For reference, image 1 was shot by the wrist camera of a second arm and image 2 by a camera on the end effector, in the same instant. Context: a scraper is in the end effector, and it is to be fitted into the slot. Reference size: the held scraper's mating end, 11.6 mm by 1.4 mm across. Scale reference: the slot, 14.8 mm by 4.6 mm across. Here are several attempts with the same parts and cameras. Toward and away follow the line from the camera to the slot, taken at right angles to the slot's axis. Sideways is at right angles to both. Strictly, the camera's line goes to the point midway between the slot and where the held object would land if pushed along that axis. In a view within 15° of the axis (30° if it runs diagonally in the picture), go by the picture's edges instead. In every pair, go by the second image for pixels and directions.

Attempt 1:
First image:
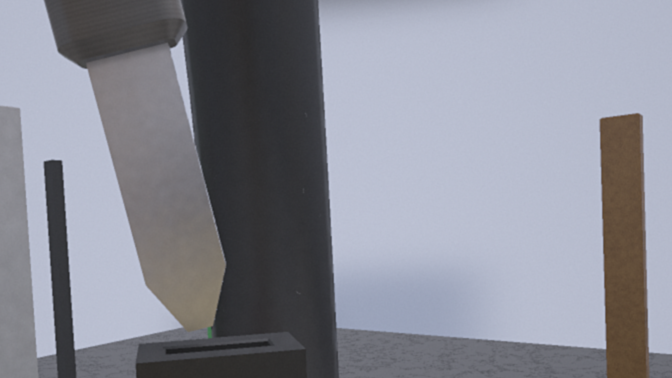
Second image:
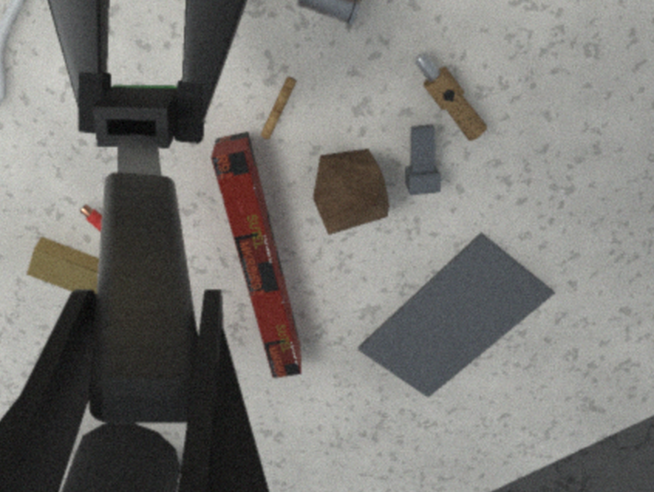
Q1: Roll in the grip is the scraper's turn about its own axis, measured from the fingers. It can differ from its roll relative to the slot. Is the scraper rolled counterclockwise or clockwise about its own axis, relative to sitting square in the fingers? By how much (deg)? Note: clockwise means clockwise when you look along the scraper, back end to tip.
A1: clockwise, 9 degrees
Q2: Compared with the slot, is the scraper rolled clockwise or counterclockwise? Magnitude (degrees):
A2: clockwise, 8 degrees
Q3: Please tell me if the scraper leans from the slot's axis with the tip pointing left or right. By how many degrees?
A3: left, 11 degrees
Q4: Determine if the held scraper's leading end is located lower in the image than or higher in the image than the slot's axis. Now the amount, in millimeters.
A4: lower, 1.7 mm
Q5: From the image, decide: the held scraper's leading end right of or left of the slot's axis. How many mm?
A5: right, 2.3 mm
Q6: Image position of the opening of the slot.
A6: (131, 128)
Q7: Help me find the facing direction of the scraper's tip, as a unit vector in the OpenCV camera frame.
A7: [-0.16, -0.53, 0.83]

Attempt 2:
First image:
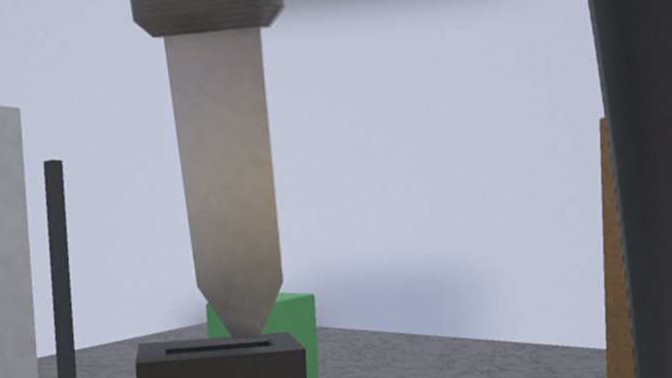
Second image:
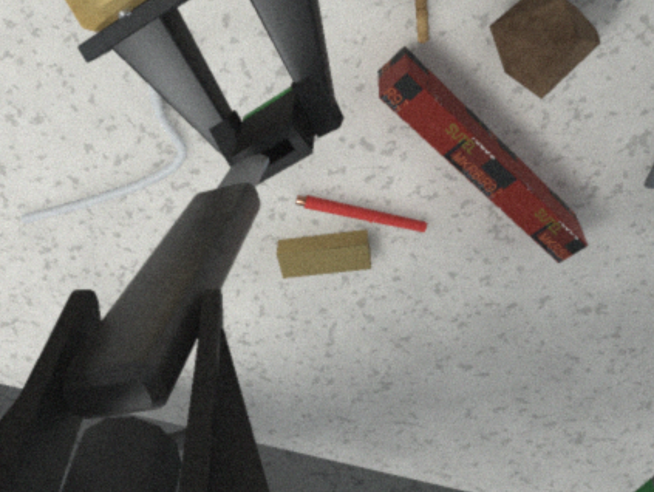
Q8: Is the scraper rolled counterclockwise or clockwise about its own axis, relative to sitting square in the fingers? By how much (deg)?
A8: counterclockwise, 17 degrees
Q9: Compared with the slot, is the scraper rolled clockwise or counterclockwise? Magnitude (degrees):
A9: clockwise, 17 degrees
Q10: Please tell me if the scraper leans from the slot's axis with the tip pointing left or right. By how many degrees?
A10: right, 6 degrees
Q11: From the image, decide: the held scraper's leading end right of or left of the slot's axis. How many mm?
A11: left, 4.9 mm
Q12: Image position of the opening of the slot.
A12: (271, 155)
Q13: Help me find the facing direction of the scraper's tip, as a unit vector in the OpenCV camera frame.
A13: [0.18, -0.47, 0.86]

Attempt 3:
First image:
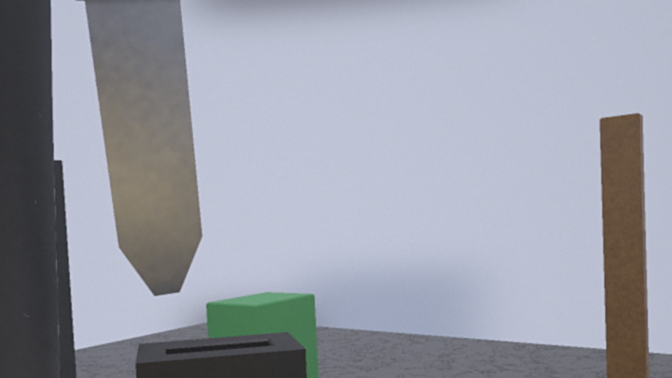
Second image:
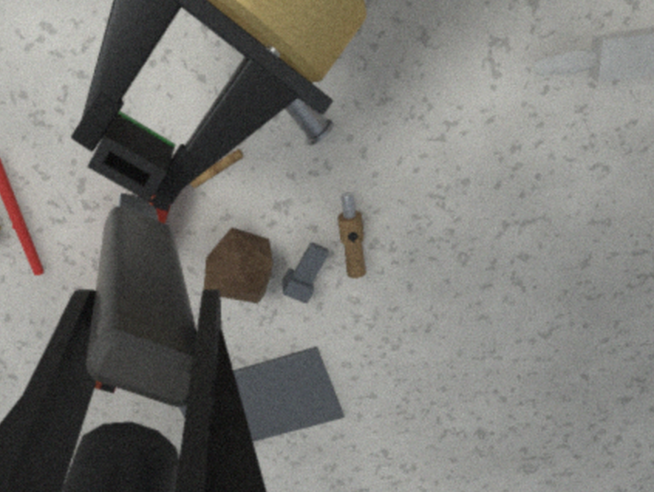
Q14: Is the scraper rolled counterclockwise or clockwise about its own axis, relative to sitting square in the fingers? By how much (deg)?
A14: clockwise, 26 degrees
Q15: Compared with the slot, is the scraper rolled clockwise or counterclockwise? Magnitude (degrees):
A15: counterclockwise, 6 degrees
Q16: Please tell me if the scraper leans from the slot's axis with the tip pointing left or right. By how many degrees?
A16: left, 4 degrees
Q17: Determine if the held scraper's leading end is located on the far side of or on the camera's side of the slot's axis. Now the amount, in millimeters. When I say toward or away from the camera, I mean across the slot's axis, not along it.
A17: far side, 4.1 mm
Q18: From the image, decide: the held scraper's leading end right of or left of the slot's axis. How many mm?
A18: right, 6.4 mm
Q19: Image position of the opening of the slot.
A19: (127, 169)
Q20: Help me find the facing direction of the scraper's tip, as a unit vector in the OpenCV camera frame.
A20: [-0.17, -0.35, 0.92]

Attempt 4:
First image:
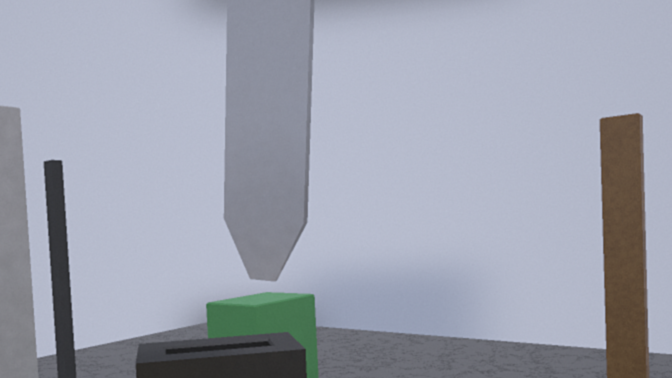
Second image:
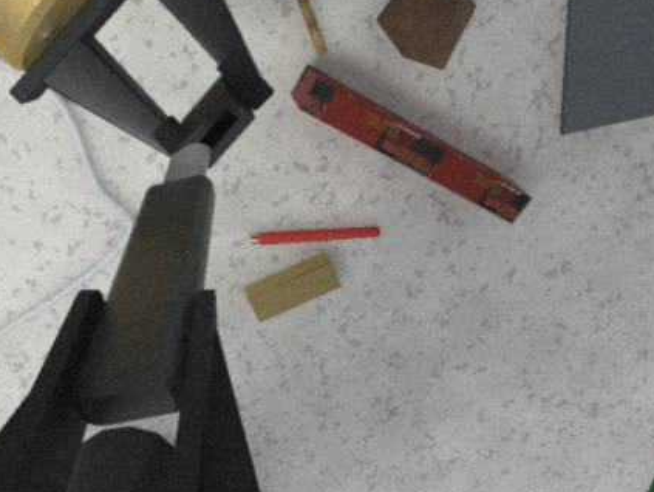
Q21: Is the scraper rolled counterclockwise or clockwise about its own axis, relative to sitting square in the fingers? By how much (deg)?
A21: counterclockwise, 13 degrees
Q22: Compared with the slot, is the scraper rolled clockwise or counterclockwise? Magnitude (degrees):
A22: clockwise, 34 degrees
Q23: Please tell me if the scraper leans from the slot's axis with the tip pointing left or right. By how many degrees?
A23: right, 5 degrees
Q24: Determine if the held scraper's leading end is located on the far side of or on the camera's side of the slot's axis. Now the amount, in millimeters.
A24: far side, 0.7 mm
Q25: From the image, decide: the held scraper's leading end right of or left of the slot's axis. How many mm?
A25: left, 7.9 mm
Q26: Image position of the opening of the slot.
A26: (217, 132)
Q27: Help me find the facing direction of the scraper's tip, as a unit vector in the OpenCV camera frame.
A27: [0.00, -0.51, 0.86]

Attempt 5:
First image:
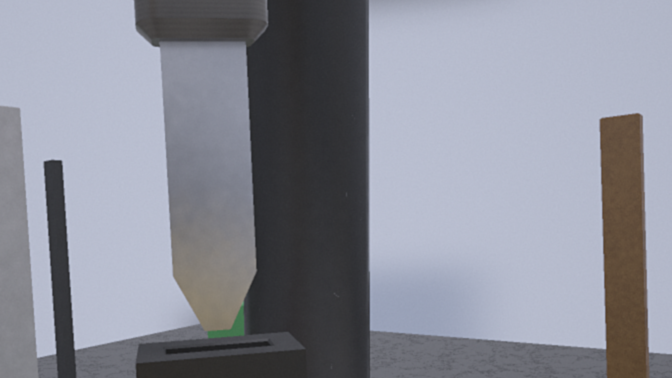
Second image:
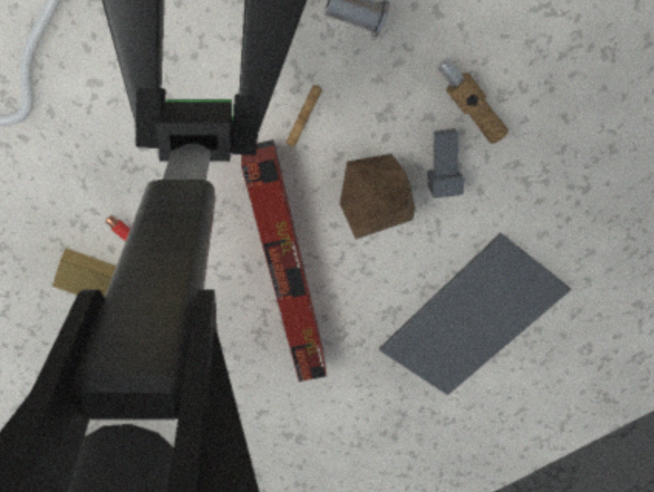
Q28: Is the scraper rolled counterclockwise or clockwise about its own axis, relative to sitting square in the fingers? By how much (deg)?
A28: 0 degrees
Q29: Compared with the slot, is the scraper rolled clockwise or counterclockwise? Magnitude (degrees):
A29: 0 degrees
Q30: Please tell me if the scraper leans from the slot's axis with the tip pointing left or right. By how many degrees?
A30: 0 degrees
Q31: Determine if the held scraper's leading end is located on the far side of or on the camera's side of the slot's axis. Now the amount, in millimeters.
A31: 0.0 mm
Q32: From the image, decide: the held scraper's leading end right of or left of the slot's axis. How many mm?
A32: 0.0 mm
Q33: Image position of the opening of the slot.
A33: (193, 142)
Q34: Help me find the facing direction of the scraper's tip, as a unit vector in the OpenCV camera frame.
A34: [0.00, -0.51, 0.86]
